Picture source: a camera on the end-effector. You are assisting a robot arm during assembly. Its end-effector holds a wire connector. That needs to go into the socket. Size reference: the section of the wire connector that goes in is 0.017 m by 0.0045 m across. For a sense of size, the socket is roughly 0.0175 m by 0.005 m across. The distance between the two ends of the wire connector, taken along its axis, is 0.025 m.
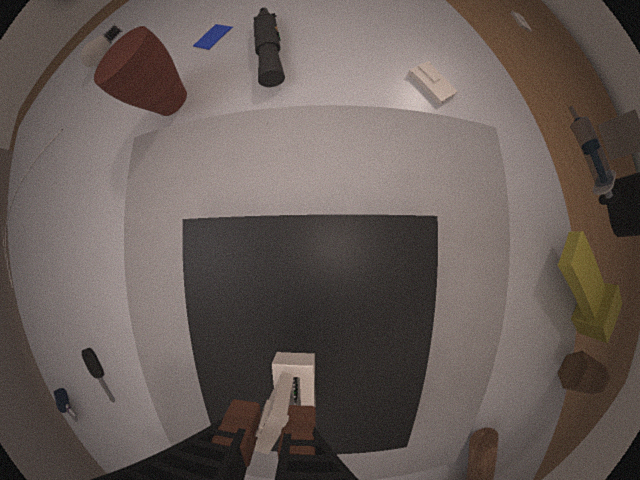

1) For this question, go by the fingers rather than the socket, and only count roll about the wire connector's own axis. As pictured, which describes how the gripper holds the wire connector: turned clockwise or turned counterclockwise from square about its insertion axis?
It's held turned clockwise from square.
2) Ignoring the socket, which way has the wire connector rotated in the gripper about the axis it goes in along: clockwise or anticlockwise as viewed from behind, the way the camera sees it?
clockwise
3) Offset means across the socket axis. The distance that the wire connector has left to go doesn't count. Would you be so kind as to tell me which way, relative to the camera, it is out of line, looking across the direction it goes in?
Toward the camera
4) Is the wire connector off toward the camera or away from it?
toward
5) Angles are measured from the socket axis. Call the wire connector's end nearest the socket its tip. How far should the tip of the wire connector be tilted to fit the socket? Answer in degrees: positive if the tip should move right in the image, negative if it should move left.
+2°
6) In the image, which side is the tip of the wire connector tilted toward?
Left
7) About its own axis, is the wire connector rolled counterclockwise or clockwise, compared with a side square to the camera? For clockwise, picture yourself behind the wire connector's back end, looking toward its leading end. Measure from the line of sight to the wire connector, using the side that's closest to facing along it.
clockwise
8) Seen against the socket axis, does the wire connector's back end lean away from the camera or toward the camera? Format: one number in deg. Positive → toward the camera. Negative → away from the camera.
+1
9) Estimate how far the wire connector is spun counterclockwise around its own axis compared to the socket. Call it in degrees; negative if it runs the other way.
-23
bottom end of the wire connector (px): (280, 389)
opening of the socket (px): (293, 395)
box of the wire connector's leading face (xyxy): [267, 370, 294, 406]
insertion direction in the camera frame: [0.04, 0.00, 1.00]
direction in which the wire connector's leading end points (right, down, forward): [0.00, 0.00, 1.00]
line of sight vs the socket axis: 39°
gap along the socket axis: 1.1 mm
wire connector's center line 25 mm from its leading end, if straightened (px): (265, 436)
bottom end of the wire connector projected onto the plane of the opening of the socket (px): (280, 387)
